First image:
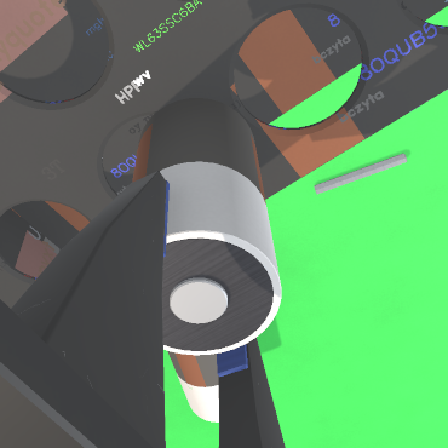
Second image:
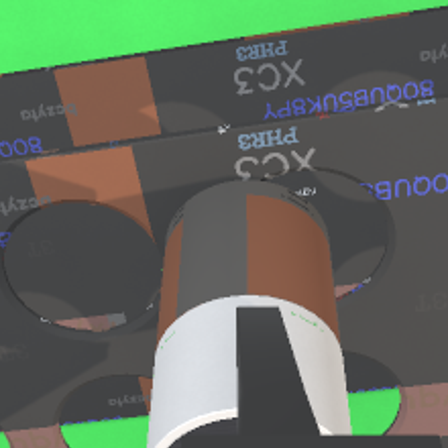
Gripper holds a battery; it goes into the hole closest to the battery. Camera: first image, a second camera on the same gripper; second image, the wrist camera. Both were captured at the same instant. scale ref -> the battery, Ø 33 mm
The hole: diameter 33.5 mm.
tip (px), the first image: (196, 152)
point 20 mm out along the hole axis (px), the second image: (312, 305)
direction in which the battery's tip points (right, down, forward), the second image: [0.03, -0.63, 0.77]
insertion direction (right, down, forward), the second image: [0.02, -0.60, 0.80]
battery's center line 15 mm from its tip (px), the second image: (247, 294)
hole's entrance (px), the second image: (305, 244)
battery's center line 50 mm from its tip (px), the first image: (198, 264)
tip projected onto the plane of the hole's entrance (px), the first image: (196, 151)
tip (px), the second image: (247, 247)
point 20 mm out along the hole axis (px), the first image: (158, 209)
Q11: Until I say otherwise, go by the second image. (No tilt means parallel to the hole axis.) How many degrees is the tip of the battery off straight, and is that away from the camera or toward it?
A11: 3°, toward the camera
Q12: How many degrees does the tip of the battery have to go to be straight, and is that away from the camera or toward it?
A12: 3°, away from the camera
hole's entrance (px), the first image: (160, 168)
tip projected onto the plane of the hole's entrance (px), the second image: (246, 244)
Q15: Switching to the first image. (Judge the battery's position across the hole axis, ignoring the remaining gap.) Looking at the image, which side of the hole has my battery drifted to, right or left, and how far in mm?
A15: Right, 10.3 mm
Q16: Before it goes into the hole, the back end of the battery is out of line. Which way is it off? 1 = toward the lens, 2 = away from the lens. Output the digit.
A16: 1
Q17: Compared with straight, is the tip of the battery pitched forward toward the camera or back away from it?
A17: The tip is pitched back away from the camera.
